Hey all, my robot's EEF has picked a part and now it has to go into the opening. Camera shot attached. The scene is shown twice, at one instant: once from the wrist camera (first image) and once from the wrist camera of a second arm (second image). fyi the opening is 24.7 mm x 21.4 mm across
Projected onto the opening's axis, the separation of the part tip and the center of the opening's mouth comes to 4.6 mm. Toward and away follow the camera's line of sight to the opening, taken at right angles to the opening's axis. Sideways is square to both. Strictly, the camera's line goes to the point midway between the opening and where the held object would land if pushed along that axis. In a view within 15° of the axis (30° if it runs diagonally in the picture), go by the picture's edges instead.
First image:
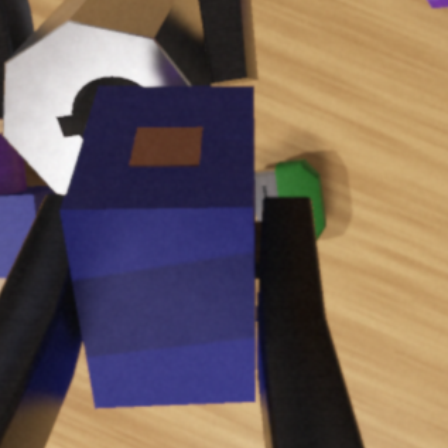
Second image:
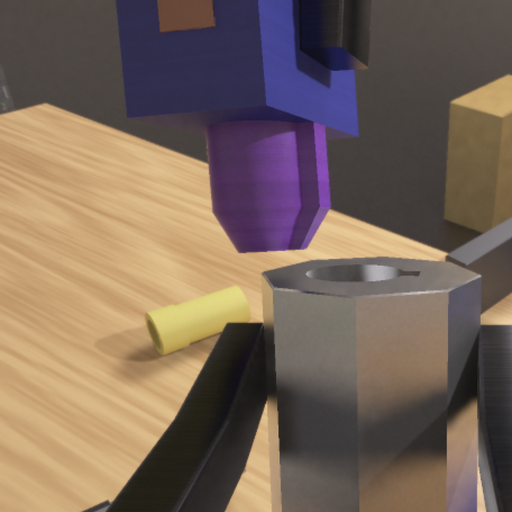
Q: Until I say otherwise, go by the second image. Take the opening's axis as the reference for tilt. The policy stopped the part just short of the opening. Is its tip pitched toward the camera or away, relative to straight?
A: Its tip is pitched toward the camera.
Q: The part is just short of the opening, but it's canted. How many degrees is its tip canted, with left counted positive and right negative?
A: -2.5°
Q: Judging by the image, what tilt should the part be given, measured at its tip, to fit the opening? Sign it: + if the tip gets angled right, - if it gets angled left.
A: -2.5°
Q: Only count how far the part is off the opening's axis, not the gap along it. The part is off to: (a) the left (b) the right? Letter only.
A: a
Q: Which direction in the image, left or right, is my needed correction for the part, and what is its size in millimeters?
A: Right, 18 mm
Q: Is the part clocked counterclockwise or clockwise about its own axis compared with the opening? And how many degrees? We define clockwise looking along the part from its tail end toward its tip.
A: 12.8 deg clockwise
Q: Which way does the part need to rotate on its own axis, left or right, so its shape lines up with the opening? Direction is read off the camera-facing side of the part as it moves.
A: right
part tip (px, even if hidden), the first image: (192, 111)
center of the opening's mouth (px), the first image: (117, 118)
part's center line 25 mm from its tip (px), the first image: (184, 178)
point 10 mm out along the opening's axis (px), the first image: (106, 138)
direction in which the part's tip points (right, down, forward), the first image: [-0.09, -0.56, 0.82]
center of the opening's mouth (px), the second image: (356, 272)
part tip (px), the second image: (268, 251)
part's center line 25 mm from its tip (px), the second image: (259, 134)
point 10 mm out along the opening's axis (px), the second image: (355, 227)
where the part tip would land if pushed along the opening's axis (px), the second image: (269, 272)
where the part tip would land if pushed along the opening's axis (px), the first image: (196, 103)
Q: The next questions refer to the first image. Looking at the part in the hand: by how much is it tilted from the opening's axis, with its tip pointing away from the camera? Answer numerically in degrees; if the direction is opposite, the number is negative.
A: -3.0
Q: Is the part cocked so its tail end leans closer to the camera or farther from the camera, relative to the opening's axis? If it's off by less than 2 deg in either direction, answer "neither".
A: farther
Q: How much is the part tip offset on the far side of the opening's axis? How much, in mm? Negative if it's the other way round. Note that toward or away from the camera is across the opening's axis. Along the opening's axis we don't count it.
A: -12
